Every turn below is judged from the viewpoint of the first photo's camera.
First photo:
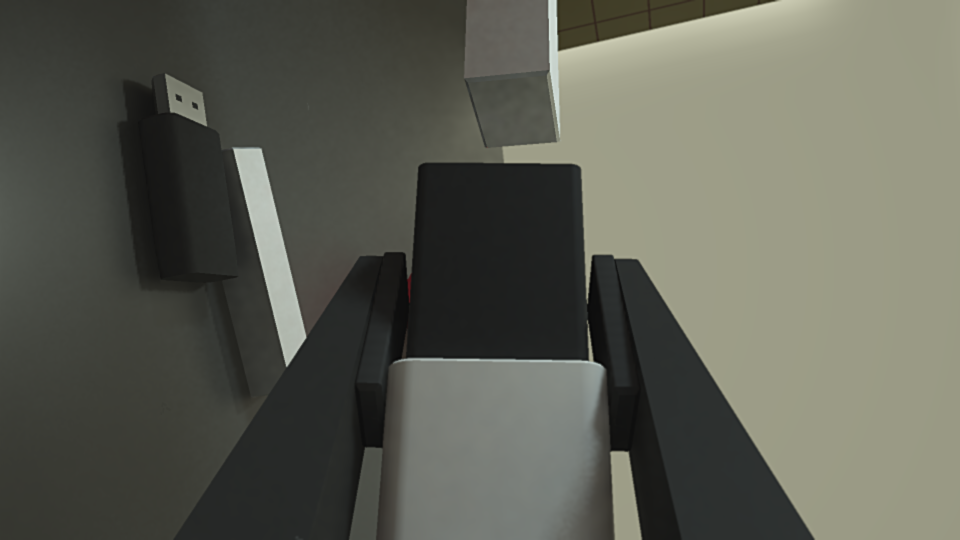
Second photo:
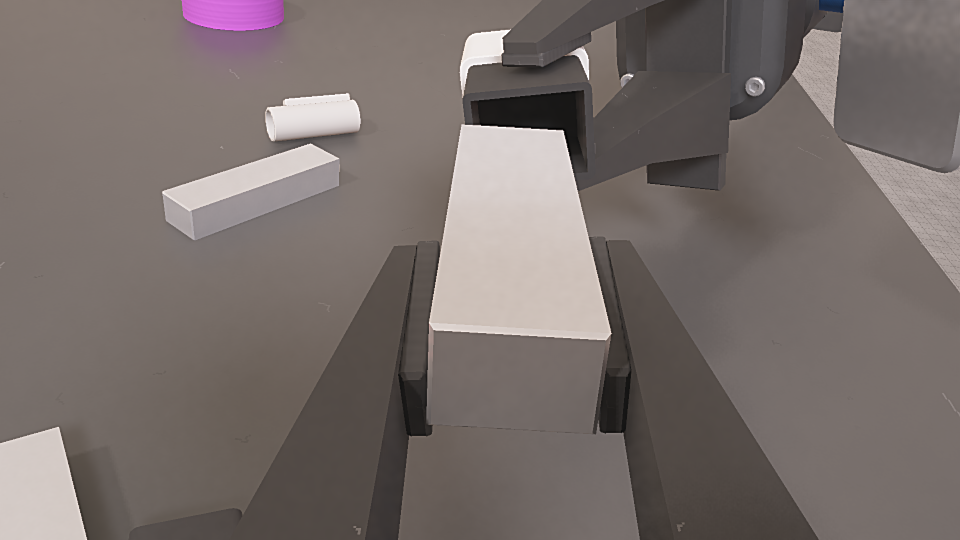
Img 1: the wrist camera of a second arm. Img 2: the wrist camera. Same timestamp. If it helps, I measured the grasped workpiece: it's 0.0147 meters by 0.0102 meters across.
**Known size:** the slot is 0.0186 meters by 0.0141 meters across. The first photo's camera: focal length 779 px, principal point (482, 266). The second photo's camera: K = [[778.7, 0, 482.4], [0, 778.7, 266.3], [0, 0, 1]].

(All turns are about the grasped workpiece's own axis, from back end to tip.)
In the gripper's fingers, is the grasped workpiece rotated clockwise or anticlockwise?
Anticlockwise
